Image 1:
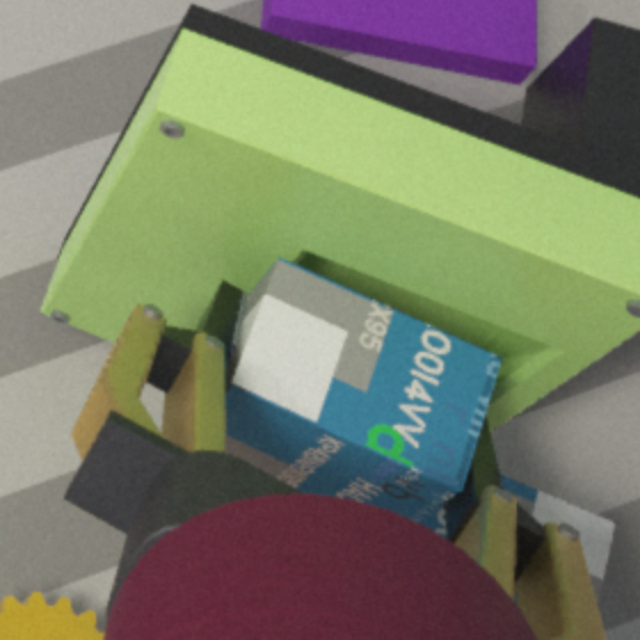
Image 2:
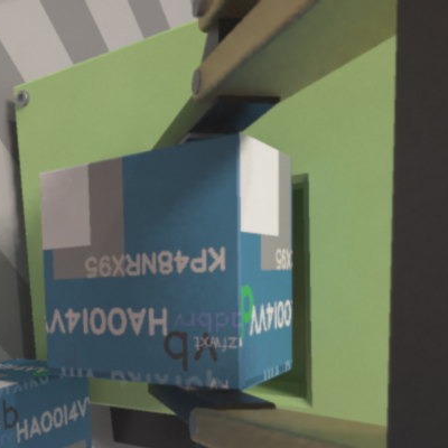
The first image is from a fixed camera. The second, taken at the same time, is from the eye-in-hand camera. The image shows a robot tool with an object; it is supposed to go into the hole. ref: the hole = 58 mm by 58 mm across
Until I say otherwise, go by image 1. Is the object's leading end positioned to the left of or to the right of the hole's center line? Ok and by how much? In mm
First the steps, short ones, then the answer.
Leading end at [350, 344], hole at [385, 341]
Gap along the axis ≈ 4.8 mm
Pushed straight in, it lands at [354, 327]
Its miss has a component of 33.4 px to the left
Scale that way ≈ 4.32 px/mm
Offset = 33.4 / 4.32 = 7.7 mm
So: 7.7 mm left
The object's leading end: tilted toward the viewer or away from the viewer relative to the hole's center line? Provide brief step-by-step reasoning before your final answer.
If it were straight, the object would be seen about 66° from end-on
It's seen about 63° from end-on
Its back end leans 66 - 63 = 3° toward the viewer, so its leading end points away from the viewer
So: Away
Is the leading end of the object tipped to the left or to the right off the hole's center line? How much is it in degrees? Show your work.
Leading end at [350, 344]
30 mm back along its center line: [314, 449]
If it were straight, that would be at [319, 453]
The difference has a component of 6.8 px to the left
At about 4.45 px/mm, that's 6.8 / 4.45 = 1.5 mm
Its back end leans asin(1.5 / 30) = 3° that way, so its leading end points to the right
So: 3° right
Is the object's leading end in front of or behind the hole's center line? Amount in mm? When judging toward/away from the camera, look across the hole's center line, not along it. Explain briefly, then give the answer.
Image 1: leading end at [350, 344], hole at [385, 341]
Image 2: leading end at [194, 269], hole at [201, 296]
Let g be the gap along the axis, d the offset away from image 1's camera, and s the offset to the right in image 1
s ≈ -7.7 mm
In image 1 it looks 3.4 mm out along the axis: 0.91 g + 0.41 d = 3.4
In image 2 it looks 0.3 mm out along the axis: 0.45 g + 0.89 d - 0.04 s = 0.3
Solving: g = 4.8 mm, d = -2.5 mm
So: 2.5 mm in front
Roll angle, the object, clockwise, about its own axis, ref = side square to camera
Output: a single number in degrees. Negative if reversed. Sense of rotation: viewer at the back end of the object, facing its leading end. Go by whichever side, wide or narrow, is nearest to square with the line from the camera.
11
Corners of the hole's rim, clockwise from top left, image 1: [308, 255], [552, 350], [456, 419], [240, 333]
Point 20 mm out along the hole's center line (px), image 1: [366, 412]
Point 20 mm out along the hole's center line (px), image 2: [167, 303]
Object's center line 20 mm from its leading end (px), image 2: [161, 270]
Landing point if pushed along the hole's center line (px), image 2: [201, 268]
